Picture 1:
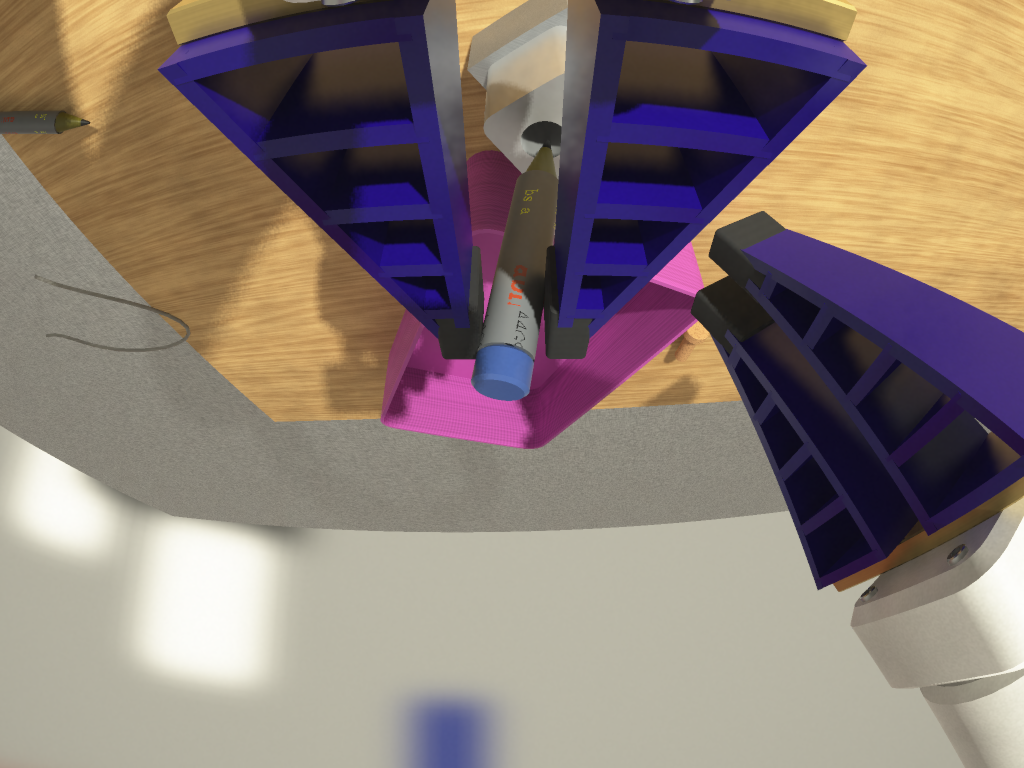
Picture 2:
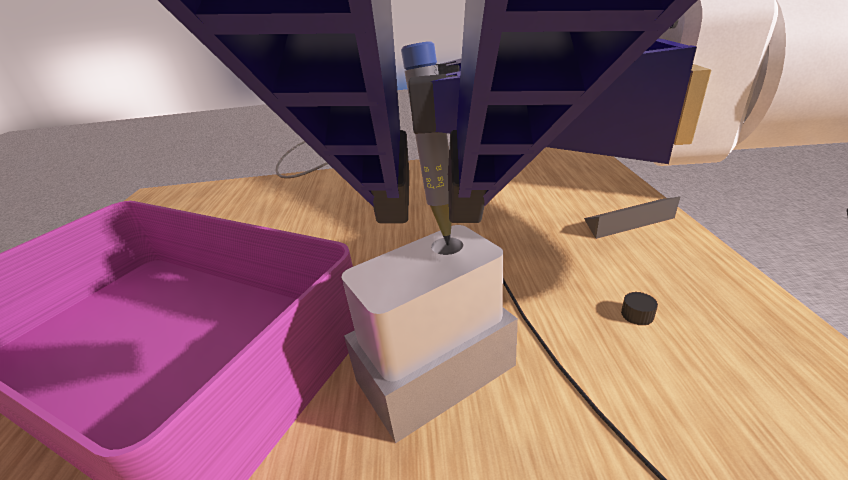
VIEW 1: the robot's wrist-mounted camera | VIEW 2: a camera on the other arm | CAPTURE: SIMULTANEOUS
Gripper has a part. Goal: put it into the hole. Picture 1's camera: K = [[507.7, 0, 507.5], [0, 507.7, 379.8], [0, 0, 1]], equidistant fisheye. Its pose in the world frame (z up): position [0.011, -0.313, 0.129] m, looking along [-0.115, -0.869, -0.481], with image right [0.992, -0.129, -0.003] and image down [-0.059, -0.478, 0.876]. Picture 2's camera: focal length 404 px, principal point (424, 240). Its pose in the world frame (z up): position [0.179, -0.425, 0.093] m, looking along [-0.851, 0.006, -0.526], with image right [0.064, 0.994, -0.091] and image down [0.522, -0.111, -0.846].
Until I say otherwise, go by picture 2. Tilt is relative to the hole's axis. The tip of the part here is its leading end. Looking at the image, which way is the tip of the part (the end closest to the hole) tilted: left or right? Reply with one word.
right

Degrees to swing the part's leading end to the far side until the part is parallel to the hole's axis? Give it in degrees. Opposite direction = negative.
10

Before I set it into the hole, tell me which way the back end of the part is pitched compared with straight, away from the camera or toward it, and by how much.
Away from the camera by 10°

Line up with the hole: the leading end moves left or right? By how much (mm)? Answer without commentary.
0.5 mm left

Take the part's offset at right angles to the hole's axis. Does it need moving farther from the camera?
Yes.

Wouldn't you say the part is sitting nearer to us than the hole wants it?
Yes
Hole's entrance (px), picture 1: (544, 140)
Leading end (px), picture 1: (547, 141)
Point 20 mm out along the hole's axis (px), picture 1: (547, 176)
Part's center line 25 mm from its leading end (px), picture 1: (537, 191)
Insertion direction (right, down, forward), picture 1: [0.00, -0.88, 0.48]
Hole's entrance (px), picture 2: (447, 245)
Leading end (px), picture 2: (448, 244)
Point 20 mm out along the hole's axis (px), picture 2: (444, 210)
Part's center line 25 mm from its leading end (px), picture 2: (440, 196)
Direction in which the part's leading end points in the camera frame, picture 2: [0.16, 0.92, 0.37]
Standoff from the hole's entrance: 1.2 mm
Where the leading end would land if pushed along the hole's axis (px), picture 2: (448, 246)
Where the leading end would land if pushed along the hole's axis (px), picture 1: (547, 139)
